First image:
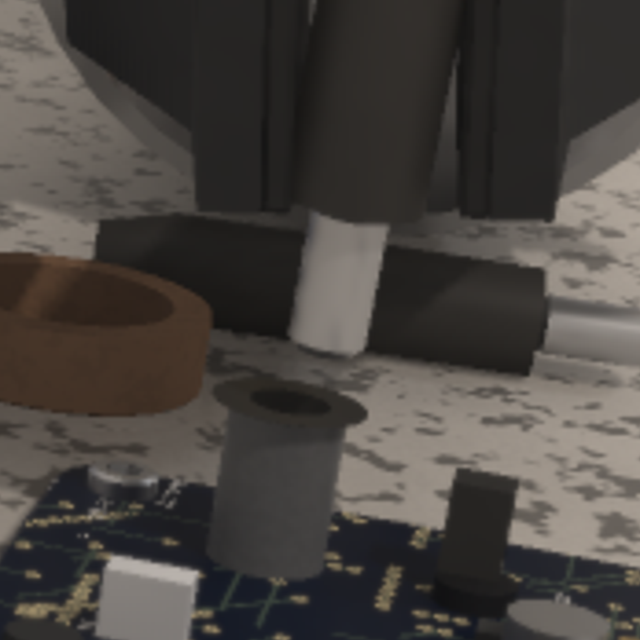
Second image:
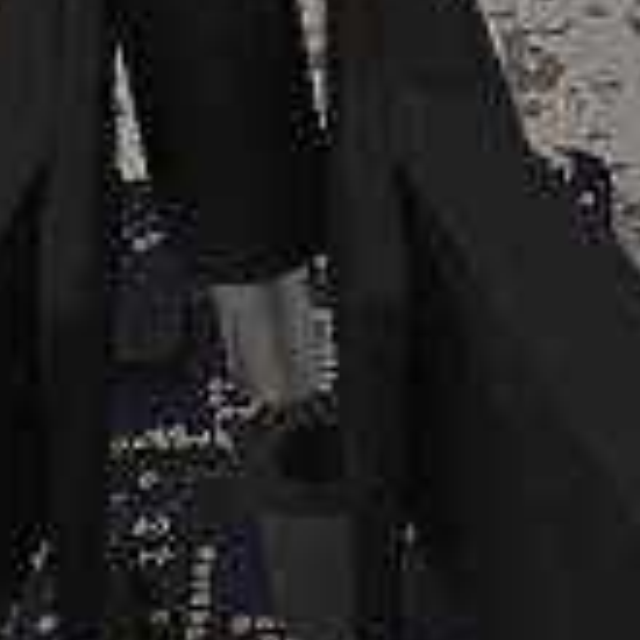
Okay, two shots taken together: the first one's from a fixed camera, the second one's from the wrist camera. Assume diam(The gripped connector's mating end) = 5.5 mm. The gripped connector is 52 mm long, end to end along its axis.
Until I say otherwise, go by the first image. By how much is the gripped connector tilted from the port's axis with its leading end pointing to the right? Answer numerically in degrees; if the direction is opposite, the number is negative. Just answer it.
-1.3
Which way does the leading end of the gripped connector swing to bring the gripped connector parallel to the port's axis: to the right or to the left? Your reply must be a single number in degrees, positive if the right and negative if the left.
1.3
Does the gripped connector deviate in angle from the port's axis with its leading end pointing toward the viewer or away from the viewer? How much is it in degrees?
Away, 0.8°
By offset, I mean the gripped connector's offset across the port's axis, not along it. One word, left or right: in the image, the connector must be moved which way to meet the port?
left
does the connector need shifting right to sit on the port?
no
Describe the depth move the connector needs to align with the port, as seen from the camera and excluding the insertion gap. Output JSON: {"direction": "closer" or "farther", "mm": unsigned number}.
{"direction": "farther", "mm": 1.0}
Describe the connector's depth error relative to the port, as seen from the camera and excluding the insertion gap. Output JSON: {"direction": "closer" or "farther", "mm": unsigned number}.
{"direction": "closer", "mm": 1.0}
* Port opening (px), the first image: [290, 403]
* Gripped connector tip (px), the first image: [324, 350]
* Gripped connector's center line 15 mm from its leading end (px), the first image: [363, 147]
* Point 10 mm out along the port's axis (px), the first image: [311, 269]
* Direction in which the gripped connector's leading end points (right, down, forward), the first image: [-0.17, 0.92, 0.35]
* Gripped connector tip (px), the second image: [280, 387]
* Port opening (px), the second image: [321, 452]
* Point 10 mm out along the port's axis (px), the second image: [299, 318]
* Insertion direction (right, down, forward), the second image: [0.13, 0.85, 0.51]
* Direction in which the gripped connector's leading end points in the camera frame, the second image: [0.15, 0.85, 0.50]
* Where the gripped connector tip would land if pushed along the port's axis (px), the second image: [291, 445]
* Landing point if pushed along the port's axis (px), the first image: [314, 410]
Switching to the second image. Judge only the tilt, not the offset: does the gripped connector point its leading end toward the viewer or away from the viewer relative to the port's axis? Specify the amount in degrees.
Toward, 0.9°
